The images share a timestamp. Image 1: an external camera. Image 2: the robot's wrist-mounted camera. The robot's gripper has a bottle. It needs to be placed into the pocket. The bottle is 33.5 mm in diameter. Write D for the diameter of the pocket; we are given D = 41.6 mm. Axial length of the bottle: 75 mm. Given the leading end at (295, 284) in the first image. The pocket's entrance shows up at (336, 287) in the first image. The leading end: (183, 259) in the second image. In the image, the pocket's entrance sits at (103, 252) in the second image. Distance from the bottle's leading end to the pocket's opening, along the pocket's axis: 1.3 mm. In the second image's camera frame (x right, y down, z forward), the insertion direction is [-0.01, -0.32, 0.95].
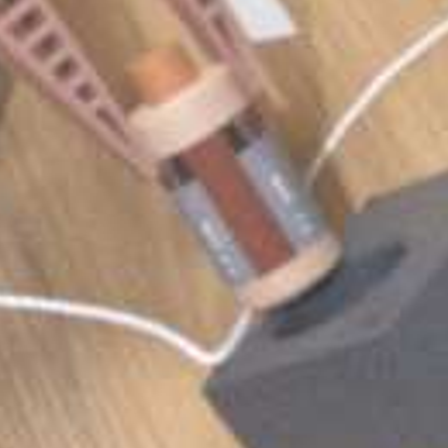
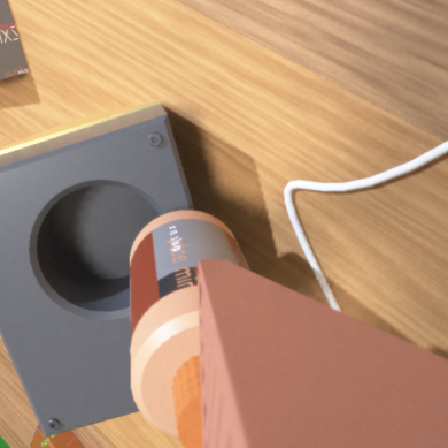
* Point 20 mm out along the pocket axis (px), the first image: (292, 227)
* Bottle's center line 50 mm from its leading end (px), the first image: (198, 130)
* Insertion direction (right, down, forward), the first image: [0.59, 0.81, 0.04]
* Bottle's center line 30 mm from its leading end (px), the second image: (194, 307)
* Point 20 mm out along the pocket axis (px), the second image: (100, 276)
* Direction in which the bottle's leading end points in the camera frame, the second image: [-0.02, -0.39, 0.92]
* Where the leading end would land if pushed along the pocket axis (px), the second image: (183, 258)
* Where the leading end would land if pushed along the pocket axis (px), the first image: (297, 287)
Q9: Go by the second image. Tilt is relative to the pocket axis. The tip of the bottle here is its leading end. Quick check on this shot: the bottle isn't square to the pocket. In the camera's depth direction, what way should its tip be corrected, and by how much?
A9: Away from the camera, 4°
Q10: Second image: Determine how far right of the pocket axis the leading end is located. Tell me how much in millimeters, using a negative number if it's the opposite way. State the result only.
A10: 25
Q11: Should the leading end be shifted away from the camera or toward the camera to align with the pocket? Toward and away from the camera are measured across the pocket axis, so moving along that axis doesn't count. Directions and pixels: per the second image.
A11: Toward
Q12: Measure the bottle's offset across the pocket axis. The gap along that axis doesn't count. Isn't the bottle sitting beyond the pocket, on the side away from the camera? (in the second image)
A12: Yes
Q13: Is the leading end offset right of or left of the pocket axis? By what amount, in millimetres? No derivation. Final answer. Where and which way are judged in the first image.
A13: Left, 8 mm
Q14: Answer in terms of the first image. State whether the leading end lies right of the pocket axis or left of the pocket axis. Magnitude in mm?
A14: Left, 8 mm
